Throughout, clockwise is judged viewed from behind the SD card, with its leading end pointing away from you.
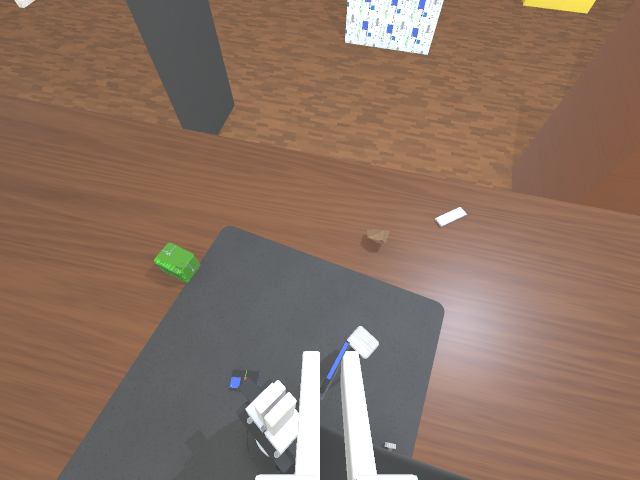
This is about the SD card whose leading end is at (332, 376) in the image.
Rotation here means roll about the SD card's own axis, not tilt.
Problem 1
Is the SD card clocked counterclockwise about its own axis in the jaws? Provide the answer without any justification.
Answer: No
